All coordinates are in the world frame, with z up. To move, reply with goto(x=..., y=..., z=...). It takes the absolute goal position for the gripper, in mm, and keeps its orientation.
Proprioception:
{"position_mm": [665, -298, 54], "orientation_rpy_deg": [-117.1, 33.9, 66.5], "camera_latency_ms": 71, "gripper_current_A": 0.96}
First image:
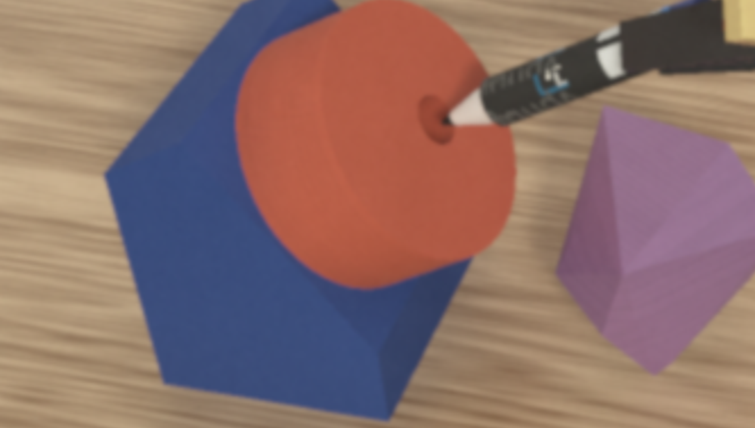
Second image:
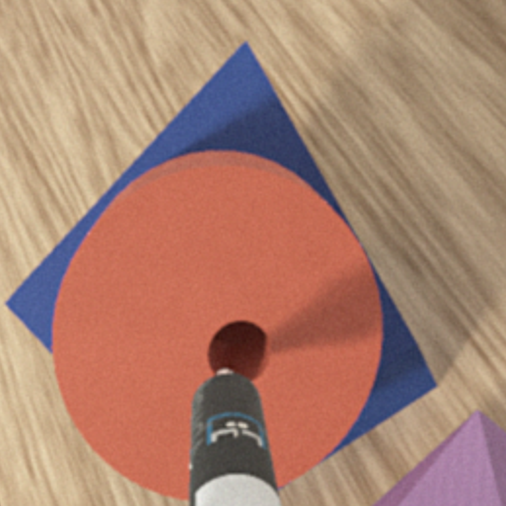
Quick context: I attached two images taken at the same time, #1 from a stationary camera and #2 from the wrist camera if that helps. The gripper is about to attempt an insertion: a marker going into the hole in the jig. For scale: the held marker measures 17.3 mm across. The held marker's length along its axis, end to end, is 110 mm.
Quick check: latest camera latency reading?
71 ms
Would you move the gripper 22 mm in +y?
goto(x=665, y=-276, z=54)
